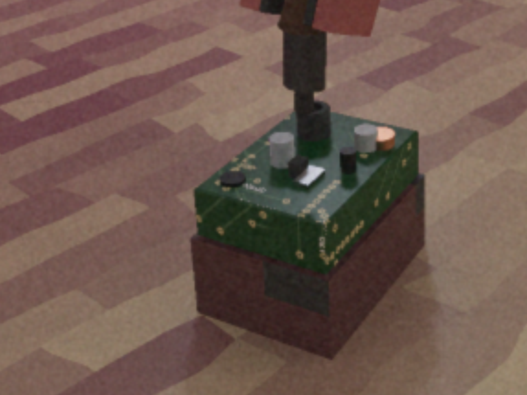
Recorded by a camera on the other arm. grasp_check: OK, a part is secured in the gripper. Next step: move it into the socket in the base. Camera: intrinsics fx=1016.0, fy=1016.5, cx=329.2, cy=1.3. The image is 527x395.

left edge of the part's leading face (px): [294, 110]
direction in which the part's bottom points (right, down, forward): [-0.02, 0.94, 0.33]
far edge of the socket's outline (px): [312, 102]
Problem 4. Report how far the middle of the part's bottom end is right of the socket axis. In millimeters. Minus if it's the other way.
-2.4
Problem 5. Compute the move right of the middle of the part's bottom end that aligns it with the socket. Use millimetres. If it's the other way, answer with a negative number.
2.4
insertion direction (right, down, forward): [0.03, 0.94, 0.35]
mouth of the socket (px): [312, 107]
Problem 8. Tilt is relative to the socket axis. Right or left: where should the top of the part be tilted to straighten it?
left
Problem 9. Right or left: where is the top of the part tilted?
right
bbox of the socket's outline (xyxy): [302, 102, 322, 111]
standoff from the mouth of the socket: 8.6 mm
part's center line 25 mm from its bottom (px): [305, 16]
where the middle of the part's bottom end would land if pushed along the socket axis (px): [305, 141]
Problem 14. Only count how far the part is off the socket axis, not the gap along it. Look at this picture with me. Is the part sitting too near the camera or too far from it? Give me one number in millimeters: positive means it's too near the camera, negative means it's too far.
+19.1 mm
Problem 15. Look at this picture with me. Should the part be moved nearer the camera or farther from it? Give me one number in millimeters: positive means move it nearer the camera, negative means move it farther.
-19.1 mm
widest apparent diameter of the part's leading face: 20 px
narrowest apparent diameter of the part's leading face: 9 px
